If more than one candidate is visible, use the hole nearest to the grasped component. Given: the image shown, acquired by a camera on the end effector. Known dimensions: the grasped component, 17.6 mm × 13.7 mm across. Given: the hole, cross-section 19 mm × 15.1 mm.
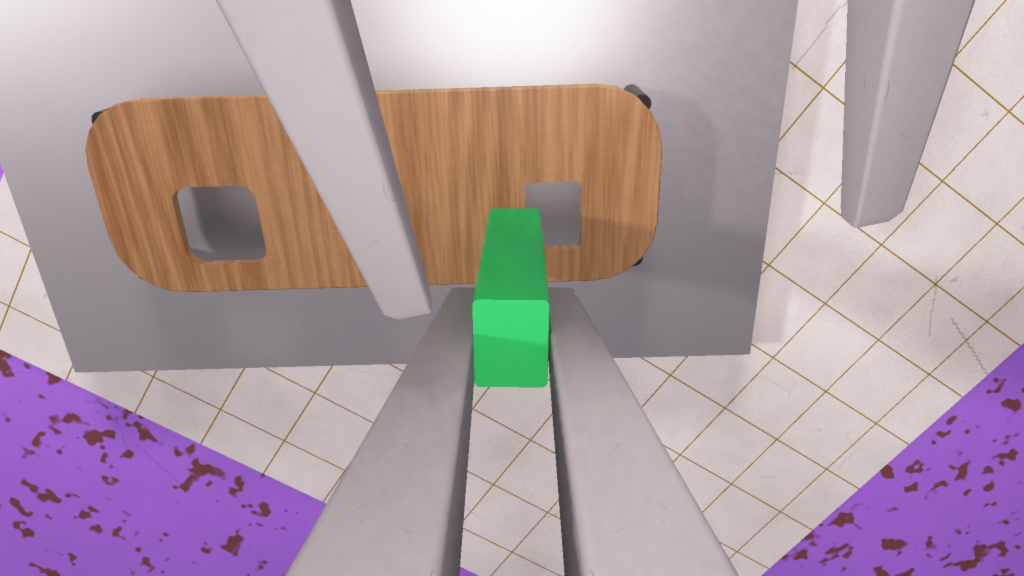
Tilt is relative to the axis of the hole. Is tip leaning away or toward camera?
away

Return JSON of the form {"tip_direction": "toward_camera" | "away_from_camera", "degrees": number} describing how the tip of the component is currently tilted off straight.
{"tip_direction": "away_from_camera", "degrees": 4.1}

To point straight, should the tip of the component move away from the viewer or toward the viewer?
toward

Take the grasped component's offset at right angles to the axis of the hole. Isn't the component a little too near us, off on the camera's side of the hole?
No

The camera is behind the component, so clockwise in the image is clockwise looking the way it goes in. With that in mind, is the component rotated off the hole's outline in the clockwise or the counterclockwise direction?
It's rotated off in the clockwise direction.

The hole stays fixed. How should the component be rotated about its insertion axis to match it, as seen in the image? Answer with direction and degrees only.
counterclockwise 1.8 degrees

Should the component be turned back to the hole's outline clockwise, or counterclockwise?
counterclockwise

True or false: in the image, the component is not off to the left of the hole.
False

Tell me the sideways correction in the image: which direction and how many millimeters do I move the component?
Right, 10.9 mm
